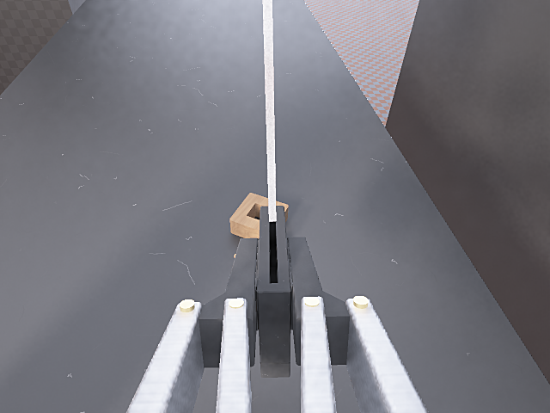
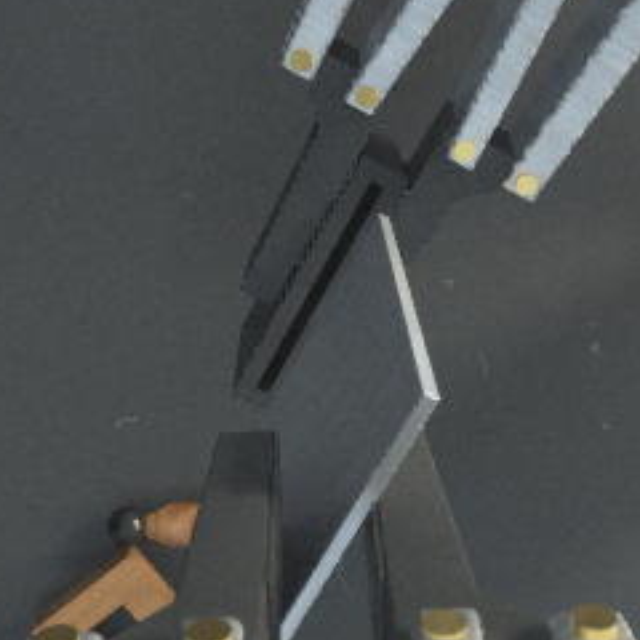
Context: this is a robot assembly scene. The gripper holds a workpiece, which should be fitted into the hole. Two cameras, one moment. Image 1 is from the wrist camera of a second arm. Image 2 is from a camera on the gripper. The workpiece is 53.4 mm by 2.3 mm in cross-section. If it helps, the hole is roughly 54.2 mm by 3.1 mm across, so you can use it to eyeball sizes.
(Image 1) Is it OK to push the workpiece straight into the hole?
Yes. It's lined up and straight, so slide it straight in.
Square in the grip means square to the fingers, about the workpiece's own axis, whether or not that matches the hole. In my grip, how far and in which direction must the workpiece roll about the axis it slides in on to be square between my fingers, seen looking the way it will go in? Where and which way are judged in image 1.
29.9° counterclockwise
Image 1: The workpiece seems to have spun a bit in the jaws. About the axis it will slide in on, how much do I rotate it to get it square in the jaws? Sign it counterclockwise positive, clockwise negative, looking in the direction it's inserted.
29.9°
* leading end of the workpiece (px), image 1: (271, 186)
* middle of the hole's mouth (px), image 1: (272, 240)
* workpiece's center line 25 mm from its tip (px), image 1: (270, 122)
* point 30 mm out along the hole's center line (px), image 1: (271, 173)
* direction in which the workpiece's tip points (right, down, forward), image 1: [0.02, 0.88, 0.47]
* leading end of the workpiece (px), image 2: (318, 329)
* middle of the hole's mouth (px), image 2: (317, 291)
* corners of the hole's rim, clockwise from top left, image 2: (371, 181), (384, 187), (267, 393), (255, 387)
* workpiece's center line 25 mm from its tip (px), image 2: (320, 378)
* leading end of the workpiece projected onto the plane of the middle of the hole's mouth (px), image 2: (317, 291)
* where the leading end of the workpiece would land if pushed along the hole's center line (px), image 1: (272, 240)
